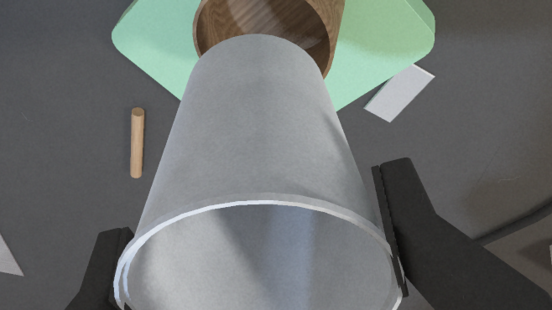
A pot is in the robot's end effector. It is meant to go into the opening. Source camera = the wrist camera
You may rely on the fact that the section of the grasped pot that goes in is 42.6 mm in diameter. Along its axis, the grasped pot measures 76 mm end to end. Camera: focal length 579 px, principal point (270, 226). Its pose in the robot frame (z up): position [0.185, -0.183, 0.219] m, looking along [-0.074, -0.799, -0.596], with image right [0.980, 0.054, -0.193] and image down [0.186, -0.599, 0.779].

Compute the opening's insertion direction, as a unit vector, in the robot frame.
[0.00, 0.00, -1.00]

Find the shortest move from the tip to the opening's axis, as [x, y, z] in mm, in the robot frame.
[-4.8, -6.4, 0.0]

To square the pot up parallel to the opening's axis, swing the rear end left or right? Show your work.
Tip at (256, 96)
50 mm back along its center line: (258, 214)
If it were straight, that would be at (216, 220)
The difference has a component of 37.4 px right
At about 3.9 px/mm, that's 37.4 / 3.9 = 9.6 mm
Its rear end leans asin(9.6 / 50) = 11° that way, so its tip points left
Answer: left

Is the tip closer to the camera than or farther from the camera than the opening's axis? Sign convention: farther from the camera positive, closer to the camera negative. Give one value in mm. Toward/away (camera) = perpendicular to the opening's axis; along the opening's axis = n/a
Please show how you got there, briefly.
Tip at (256, 96), opening at (262, 45)
Gap along the axis ≈ 34.3 mm
Pushed straight in, it lands at (276, 32)
Its miss has a component of 17.5 px closer to the camera
Scale that way ≈ 2.4 px/mm
Offset = 17.5 / 2.4 = 7.3 mm
Answer: -7.3

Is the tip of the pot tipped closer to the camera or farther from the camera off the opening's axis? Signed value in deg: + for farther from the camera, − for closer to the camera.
8

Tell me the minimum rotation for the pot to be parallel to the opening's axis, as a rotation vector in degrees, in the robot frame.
[5, -12, 0]

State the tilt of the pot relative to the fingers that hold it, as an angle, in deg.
0°
